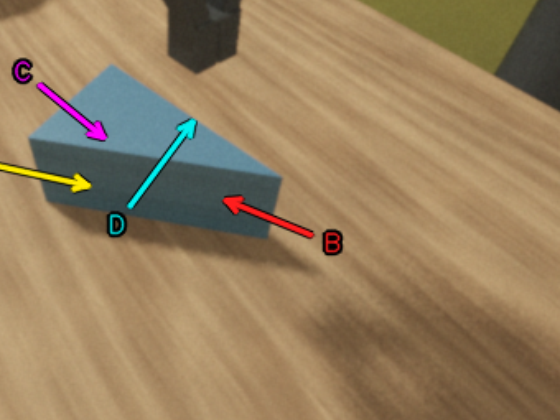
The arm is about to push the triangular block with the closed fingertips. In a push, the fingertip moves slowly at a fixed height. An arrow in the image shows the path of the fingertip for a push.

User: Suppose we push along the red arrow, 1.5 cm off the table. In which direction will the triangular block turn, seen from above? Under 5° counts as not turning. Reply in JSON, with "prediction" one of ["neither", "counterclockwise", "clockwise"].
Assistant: {"prediction": "neither"}
